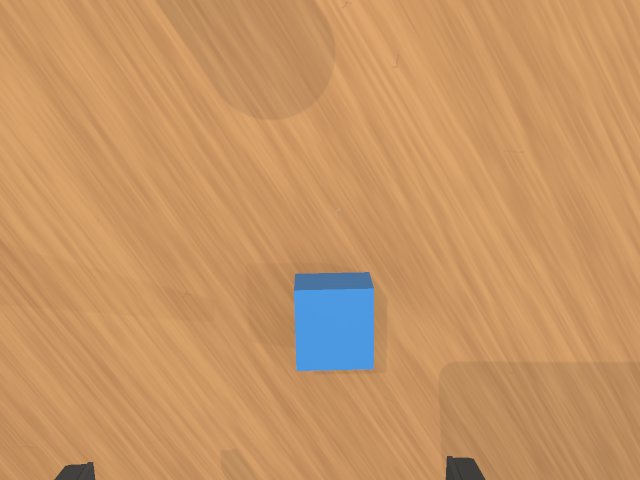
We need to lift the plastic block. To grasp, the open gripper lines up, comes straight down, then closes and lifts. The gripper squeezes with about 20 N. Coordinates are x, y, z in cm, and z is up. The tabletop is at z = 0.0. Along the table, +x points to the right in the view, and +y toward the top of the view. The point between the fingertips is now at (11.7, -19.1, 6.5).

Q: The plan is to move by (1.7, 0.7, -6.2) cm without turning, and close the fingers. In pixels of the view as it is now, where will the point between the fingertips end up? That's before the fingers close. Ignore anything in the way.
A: (335, 331)

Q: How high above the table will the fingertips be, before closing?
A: 0.4 cm

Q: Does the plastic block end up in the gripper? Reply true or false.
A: true
